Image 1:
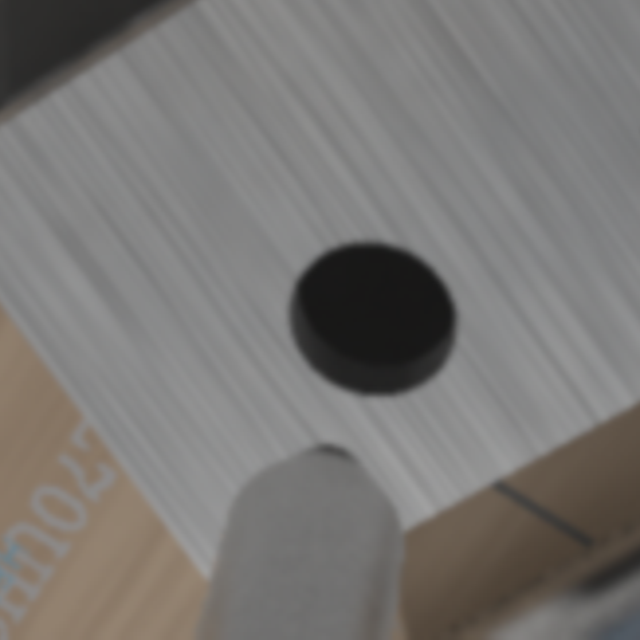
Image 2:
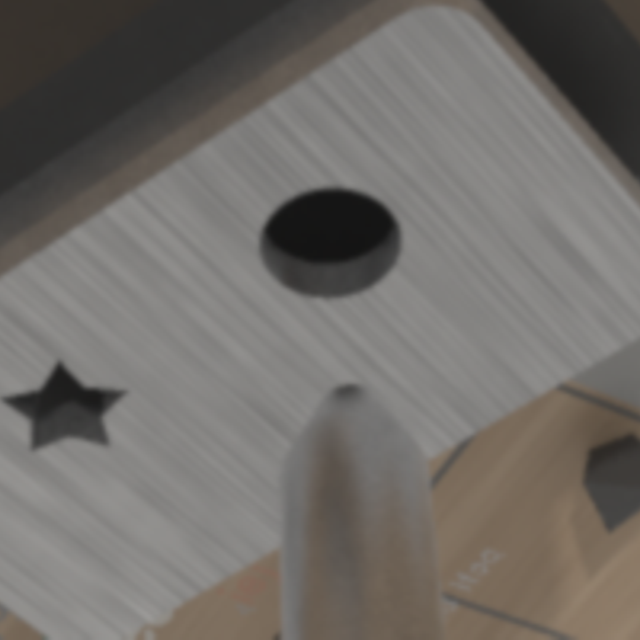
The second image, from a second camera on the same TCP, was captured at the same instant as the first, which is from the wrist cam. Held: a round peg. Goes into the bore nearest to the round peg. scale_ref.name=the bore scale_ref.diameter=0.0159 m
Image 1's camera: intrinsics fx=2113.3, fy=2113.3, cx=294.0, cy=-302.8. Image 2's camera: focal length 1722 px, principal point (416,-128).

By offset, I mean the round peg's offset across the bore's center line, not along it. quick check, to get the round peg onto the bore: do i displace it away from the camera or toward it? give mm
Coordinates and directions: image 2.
away from the camera, 1 mm
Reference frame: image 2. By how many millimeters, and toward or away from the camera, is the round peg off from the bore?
1 mm toward the camera.
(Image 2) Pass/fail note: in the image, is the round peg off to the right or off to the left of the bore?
Off to the right
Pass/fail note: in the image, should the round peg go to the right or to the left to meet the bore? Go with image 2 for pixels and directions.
To the left
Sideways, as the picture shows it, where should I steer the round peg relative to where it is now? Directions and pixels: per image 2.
Further left
